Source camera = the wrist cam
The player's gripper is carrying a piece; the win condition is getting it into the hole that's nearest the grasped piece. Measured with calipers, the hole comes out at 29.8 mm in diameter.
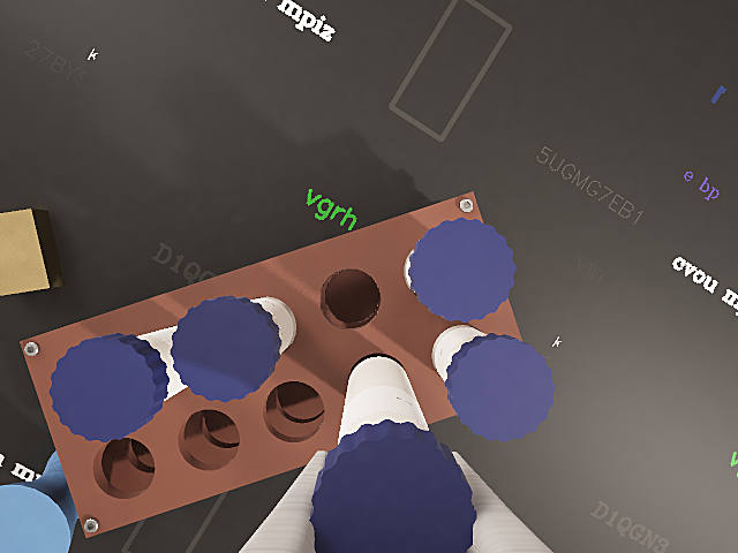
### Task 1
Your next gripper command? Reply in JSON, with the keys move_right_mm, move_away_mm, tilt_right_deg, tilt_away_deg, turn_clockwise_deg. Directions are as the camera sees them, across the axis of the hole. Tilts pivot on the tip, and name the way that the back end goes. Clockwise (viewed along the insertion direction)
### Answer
{"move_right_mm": 0.0, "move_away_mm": 0.0, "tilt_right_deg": 0, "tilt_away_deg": 0, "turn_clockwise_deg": 0}
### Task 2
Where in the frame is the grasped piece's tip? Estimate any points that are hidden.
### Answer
x=378, y=386
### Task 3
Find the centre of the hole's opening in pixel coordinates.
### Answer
x=378, y=383
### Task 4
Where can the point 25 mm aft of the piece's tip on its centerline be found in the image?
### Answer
x=380, y=403
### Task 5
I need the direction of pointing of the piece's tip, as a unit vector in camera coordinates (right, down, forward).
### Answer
[-0.01, 0.00, 1.00]
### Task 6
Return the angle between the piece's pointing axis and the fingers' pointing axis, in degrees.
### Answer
15°
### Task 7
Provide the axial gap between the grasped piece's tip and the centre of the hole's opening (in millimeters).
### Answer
4.9 mm
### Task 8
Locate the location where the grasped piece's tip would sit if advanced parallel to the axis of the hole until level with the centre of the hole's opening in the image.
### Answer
x=378, y=383
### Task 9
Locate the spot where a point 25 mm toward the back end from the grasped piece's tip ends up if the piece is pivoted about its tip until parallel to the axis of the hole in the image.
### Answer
x=380, y=404
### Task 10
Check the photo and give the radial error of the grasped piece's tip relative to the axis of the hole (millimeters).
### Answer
0.1 mm
